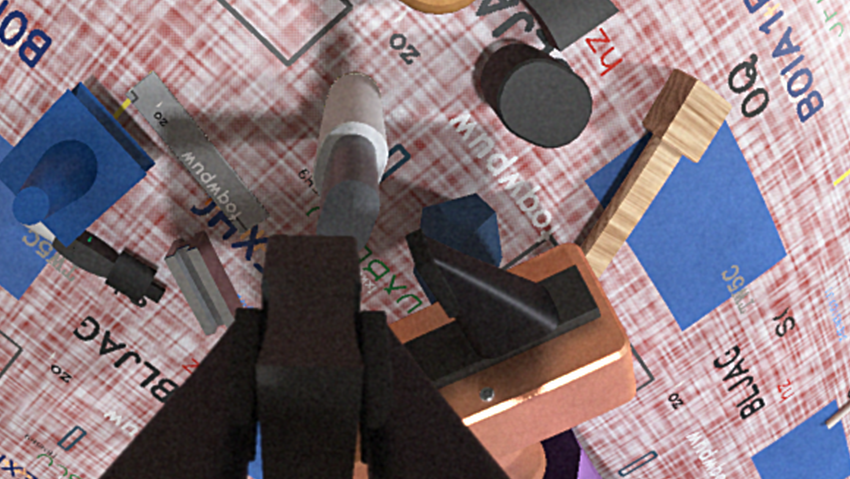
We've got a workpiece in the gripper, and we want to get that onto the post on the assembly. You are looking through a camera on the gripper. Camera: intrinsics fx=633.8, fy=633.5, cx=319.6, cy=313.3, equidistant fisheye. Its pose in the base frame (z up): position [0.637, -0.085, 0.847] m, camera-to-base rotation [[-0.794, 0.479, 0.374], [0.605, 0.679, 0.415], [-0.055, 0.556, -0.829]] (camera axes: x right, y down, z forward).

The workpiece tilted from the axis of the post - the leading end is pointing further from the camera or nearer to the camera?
Nearer
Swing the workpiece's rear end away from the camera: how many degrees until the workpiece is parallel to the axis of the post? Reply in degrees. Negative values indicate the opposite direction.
-2
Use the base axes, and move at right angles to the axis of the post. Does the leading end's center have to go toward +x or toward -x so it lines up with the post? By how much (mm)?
7.6 mm -x
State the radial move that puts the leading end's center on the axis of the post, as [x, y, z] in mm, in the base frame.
[-7.6, 2.2, 0.0]
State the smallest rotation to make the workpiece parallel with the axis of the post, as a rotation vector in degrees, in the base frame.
[3, 1, 0]
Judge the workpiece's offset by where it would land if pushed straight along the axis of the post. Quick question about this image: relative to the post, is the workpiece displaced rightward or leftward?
It's displaced leftward.
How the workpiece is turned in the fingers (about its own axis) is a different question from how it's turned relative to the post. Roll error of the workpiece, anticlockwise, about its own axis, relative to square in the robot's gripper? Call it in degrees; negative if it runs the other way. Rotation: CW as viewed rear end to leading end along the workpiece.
0
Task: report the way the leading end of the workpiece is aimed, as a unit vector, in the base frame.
[0.02, -0.06, -1.00]
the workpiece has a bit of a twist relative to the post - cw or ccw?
ccw
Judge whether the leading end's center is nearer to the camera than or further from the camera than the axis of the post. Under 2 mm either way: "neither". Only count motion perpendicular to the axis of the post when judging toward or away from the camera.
Further
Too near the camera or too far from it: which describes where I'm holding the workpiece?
Too far from it.
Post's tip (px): x=347, y=218
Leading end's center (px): x=311, y=287
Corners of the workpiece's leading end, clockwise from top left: x=267, y=233, x=357, y=235, x=351, y=336, x=269, y=334
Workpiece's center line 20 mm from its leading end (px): x=310, y=344
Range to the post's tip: 16.4 cm
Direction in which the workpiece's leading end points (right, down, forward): [0.00, -0.58, 0.81]
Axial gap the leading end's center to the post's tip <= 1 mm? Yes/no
No
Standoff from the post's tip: 30.0 mm
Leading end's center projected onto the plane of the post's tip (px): x=319, y=227
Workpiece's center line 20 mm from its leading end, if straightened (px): x=304, y=341
